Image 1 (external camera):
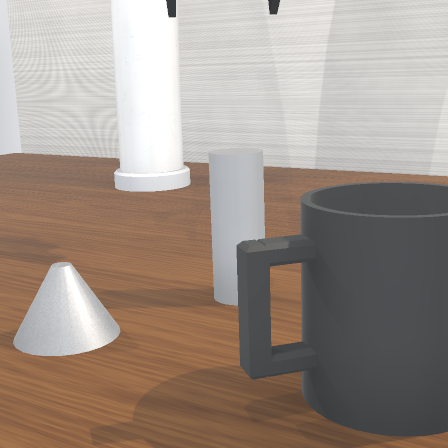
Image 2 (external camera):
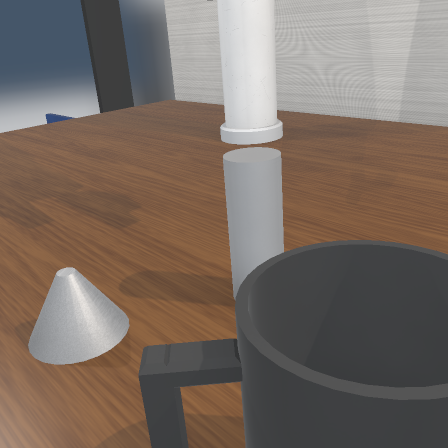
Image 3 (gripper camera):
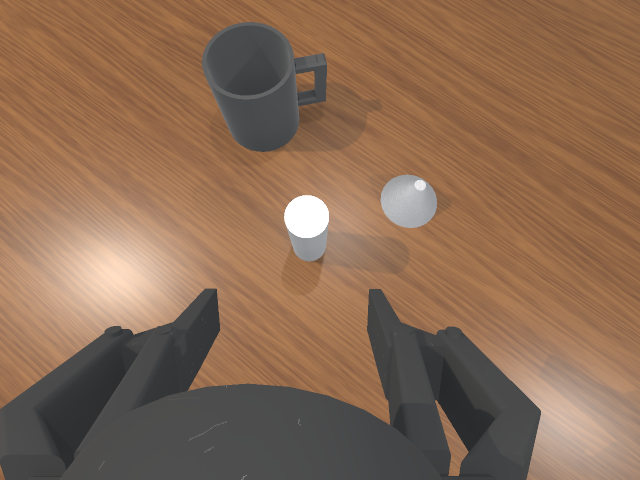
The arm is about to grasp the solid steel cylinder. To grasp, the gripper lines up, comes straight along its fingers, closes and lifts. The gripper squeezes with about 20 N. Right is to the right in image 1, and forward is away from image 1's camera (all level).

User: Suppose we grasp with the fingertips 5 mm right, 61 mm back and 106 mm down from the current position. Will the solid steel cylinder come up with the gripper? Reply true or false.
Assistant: true
